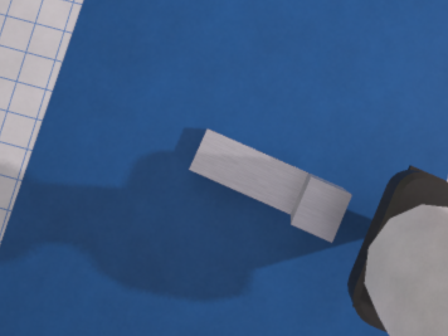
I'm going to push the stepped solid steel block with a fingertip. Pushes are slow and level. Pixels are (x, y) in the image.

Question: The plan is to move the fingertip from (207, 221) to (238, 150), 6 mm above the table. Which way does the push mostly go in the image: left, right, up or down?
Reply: up

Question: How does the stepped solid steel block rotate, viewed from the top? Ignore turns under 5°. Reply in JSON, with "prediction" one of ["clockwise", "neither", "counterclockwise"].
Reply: {"prediction": "clockwise"}
